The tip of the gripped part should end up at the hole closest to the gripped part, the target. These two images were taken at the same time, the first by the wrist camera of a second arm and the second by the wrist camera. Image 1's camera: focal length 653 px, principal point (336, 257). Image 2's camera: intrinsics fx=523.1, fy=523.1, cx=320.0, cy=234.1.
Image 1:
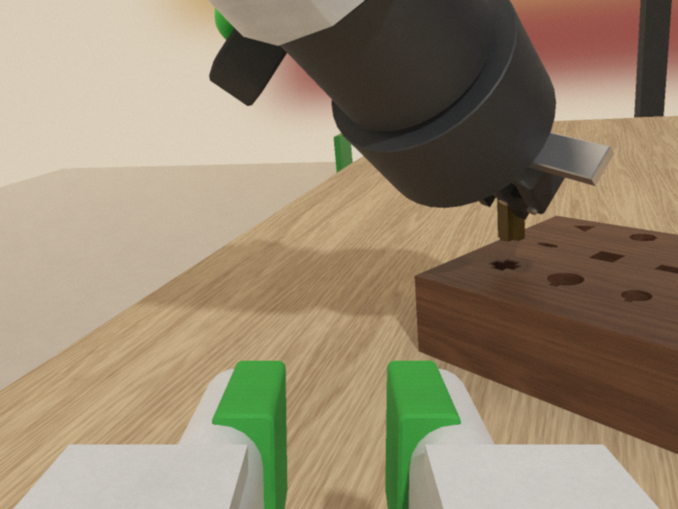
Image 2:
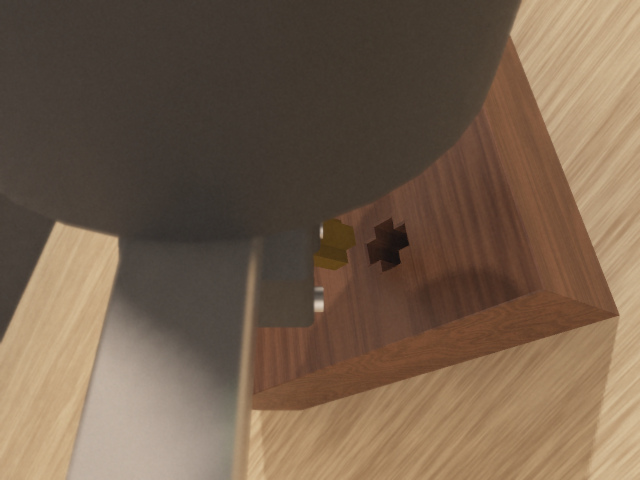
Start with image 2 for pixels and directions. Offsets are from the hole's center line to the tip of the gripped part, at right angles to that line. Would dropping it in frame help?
No

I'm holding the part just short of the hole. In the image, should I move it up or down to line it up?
up

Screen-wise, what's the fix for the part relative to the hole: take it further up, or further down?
Take it further up on the screen.

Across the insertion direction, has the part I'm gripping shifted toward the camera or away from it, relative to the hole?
It has shifted away from the camera.

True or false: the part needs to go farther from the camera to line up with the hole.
False

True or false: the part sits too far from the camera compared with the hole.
True
